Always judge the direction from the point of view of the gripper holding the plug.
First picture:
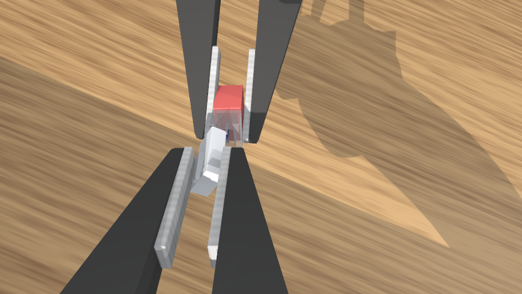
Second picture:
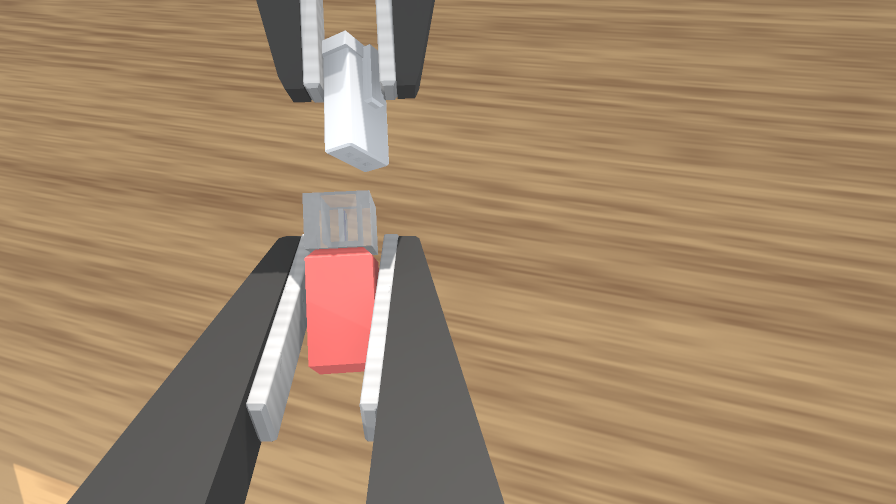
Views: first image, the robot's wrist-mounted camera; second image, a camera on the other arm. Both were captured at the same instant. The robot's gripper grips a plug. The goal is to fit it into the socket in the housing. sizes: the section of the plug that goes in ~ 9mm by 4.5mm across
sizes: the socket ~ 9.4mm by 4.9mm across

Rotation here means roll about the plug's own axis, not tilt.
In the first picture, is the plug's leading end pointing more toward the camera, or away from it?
Away
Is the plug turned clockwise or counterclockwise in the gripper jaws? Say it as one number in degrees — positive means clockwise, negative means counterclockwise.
32
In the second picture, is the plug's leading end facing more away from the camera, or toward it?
Toward
